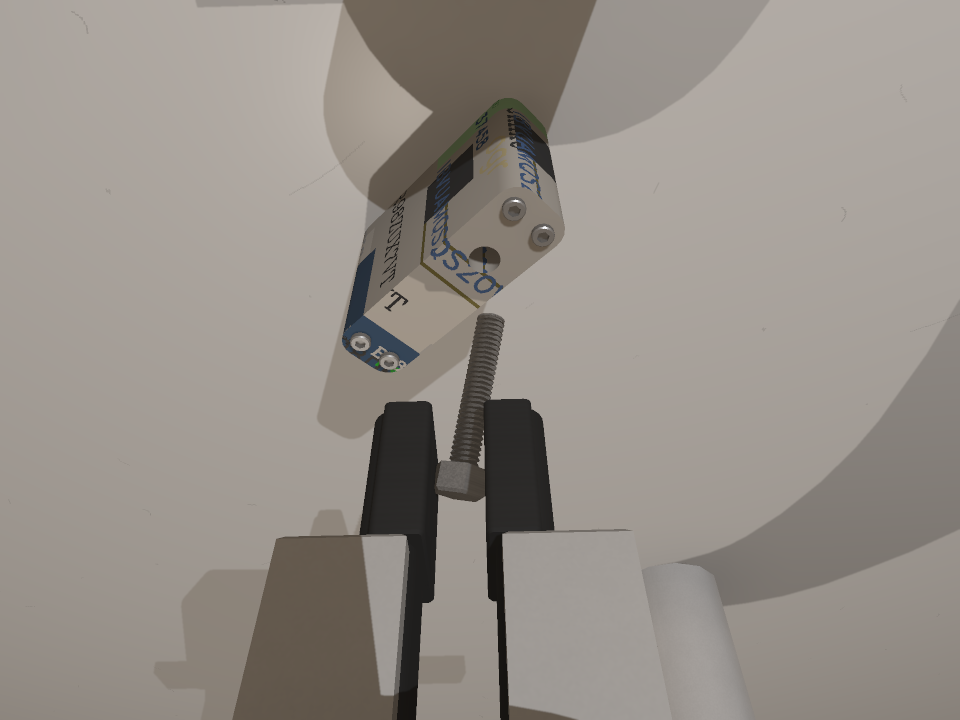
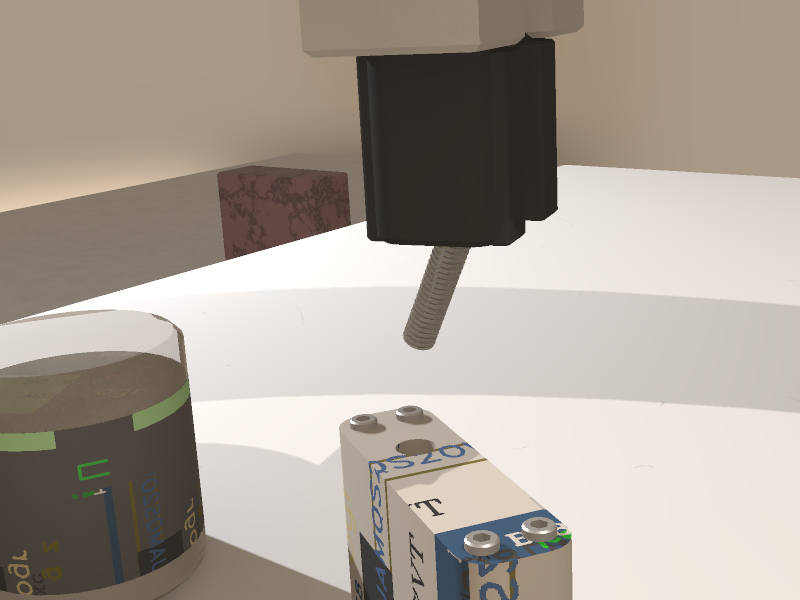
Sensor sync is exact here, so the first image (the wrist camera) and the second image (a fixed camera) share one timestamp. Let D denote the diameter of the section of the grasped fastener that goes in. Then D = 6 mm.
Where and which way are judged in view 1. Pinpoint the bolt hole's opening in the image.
[484, 260]

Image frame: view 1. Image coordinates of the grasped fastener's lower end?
[491, 318]

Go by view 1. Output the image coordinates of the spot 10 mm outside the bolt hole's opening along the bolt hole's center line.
[485, 286]

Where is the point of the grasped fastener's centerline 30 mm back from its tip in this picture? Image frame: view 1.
[464, 458]

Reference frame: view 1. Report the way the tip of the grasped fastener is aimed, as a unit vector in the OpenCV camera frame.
[0.18, -0.92, 0.36]

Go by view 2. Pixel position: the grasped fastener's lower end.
[418, 340]

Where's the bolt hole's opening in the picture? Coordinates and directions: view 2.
[415, 447]

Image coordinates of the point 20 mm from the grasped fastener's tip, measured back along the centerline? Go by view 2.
[451, 248]

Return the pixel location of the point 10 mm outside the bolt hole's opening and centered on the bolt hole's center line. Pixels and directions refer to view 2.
[413, 394]

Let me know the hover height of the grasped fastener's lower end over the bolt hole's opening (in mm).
19.8 mm

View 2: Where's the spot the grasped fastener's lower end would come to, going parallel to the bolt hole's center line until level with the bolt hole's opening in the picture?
[423, 445]

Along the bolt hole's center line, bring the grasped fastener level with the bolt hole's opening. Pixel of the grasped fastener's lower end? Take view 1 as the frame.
[489, 263]

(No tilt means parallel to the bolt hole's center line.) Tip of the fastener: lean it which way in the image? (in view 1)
Left

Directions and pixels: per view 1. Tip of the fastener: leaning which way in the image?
Right

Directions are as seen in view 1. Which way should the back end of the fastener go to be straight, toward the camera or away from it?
Toward the camera, by 26°.

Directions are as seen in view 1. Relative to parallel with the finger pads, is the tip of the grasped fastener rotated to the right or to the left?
right

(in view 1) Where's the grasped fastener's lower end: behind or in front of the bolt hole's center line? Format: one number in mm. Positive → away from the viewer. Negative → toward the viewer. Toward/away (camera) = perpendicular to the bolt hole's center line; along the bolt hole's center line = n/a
1.1

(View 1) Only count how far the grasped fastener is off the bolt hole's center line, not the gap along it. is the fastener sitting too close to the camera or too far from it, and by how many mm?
too far from the camera, 1.1 mm

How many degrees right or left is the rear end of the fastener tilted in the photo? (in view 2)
18° right.

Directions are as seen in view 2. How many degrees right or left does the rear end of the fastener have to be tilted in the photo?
18° left.
